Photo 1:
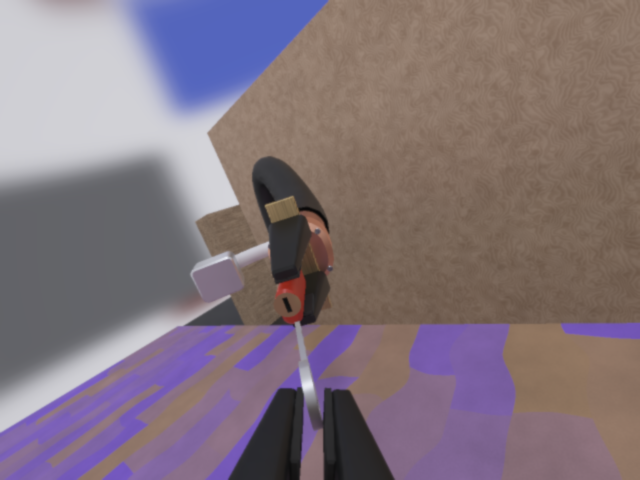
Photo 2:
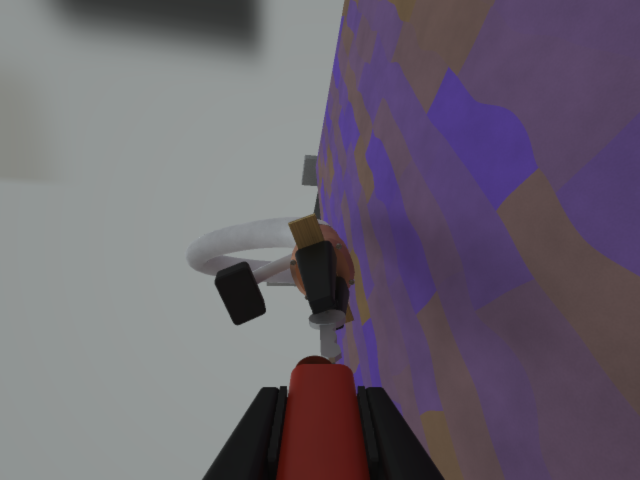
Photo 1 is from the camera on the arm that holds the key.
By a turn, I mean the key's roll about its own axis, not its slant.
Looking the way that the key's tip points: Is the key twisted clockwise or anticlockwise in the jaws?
Anticlockwise

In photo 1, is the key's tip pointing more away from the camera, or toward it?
Away

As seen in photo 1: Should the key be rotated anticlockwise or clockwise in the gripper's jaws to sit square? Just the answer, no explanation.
Clockwise

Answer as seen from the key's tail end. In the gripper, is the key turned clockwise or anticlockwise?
Anticlockwise

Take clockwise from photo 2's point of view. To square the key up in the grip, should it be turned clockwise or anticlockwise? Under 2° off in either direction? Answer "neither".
Anticlockwise
